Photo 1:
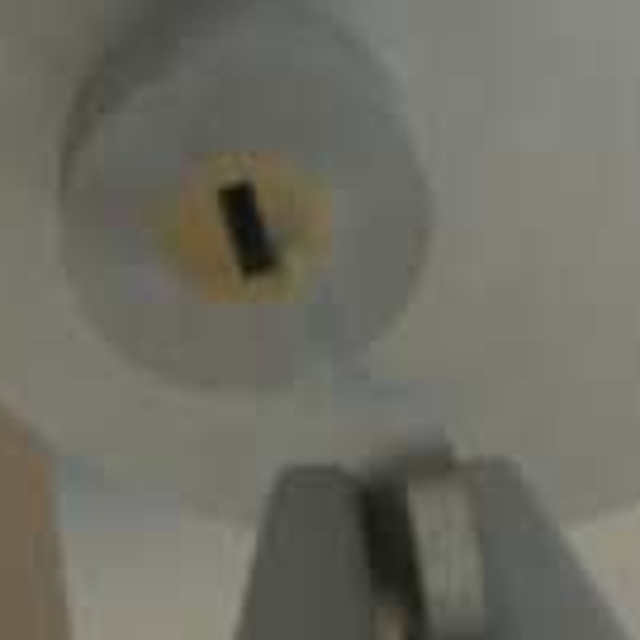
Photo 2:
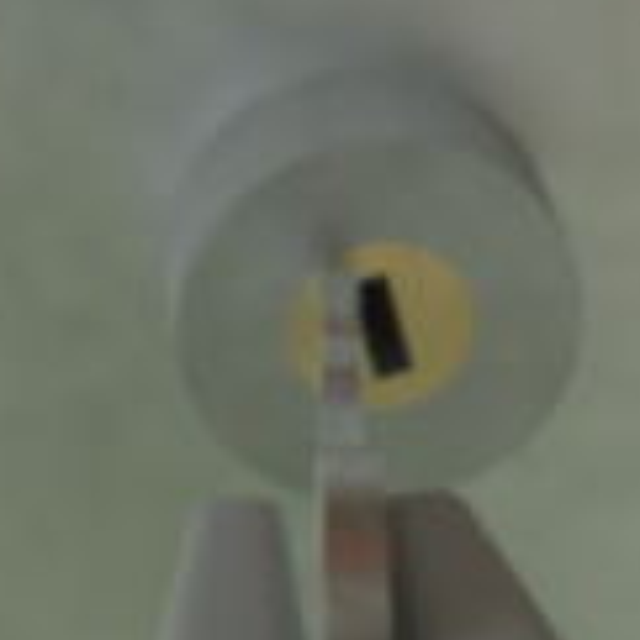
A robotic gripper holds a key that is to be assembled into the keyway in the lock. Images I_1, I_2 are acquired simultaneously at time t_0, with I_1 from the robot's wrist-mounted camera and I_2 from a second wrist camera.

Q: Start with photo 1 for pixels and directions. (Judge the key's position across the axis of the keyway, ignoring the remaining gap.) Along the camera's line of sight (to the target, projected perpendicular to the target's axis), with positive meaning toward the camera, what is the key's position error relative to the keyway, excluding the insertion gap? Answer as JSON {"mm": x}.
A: {"mm": -4.7}
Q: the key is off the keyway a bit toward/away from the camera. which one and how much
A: away, 4.7 mm
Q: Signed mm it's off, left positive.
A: -3.0 mm
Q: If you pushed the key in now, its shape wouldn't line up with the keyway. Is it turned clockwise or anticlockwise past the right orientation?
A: It's turned clockwise past it.
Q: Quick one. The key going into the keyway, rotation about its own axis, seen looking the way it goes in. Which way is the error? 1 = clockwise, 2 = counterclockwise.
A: 1
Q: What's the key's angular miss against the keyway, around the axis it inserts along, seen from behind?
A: 16 degrees clockwise
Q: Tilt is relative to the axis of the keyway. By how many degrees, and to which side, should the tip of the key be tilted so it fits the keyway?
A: 7° to the right
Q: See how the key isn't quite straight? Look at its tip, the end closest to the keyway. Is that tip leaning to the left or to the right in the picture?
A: Left
